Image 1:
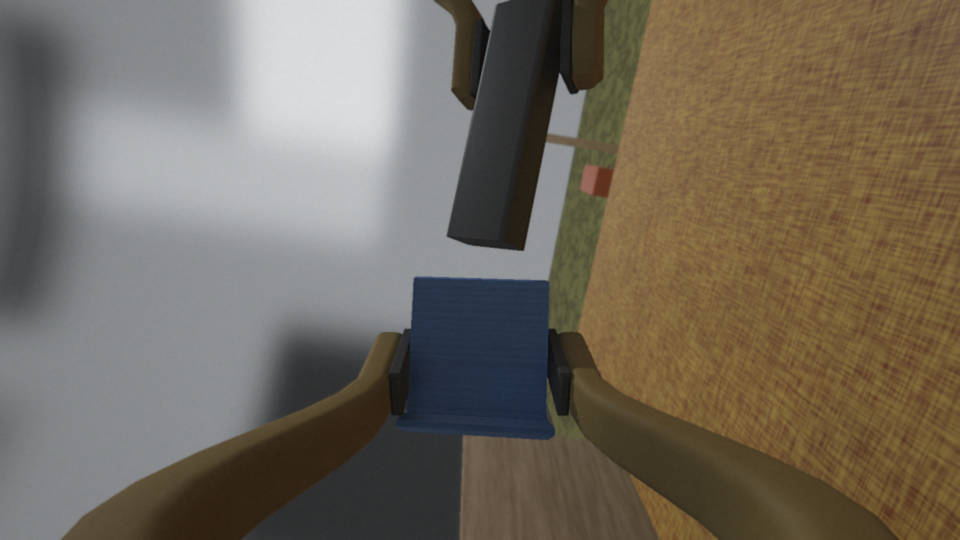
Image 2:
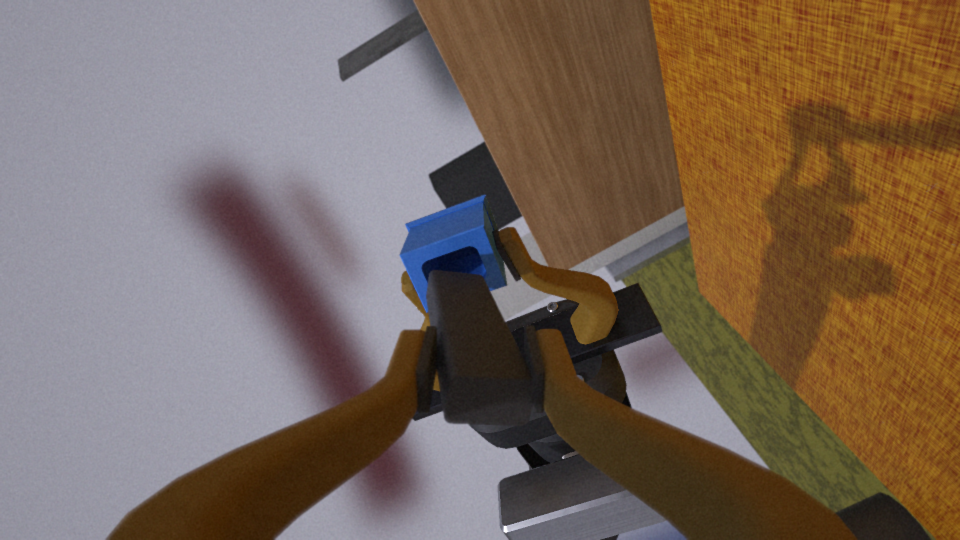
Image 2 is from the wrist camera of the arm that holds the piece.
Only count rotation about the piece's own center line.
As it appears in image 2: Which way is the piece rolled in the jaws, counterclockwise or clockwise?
Clockwise

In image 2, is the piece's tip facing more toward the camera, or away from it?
Away

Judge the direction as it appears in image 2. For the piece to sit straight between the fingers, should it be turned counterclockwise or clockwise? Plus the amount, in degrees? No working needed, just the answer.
Counterclockwise, 10°

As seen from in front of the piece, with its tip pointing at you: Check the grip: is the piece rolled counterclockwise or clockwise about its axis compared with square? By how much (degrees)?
Counterclockwise, 10°

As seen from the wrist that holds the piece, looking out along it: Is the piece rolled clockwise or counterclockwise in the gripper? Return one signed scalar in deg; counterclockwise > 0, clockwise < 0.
-10
